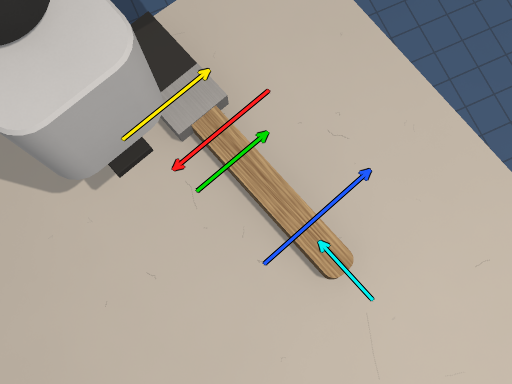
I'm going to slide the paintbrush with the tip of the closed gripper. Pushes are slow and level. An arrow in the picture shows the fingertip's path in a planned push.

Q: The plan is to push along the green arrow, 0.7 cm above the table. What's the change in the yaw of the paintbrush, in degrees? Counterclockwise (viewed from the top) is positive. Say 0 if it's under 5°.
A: 25
